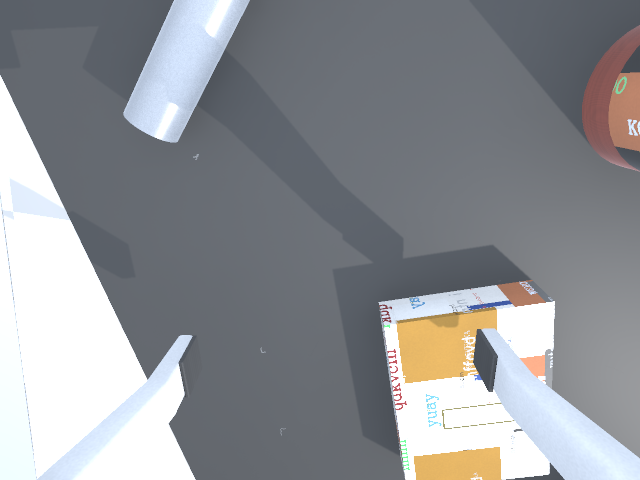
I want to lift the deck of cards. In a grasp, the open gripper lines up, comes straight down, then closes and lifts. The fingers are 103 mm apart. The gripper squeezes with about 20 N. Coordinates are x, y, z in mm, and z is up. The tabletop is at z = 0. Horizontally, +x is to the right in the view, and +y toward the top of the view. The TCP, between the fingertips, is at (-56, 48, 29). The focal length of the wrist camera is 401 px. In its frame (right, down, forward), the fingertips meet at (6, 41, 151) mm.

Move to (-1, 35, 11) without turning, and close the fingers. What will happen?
It's held firmly, and lifts cleanly.

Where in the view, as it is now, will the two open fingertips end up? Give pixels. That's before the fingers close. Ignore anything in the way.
(344, 352) and (588, 347)

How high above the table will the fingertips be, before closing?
11 mm
